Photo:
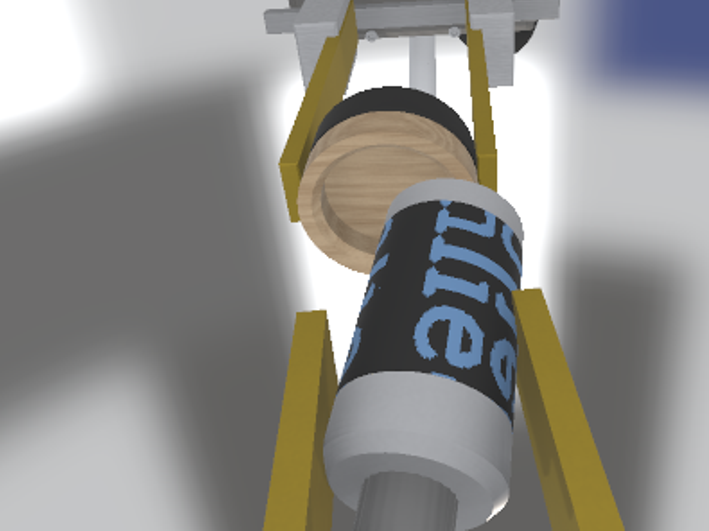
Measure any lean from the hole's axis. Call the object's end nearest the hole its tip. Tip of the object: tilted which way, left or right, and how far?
7° to the right

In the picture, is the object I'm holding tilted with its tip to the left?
No

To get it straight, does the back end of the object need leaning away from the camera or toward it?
Toward the camera

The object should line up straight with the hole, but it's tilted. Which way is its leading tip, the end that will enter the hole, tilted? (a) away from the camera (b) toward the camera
b

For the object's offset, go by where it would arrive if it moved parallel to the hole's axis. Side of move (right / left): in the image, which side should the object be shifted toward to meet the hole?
Left

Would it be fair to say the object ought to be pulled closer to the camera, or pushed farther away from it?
pushed
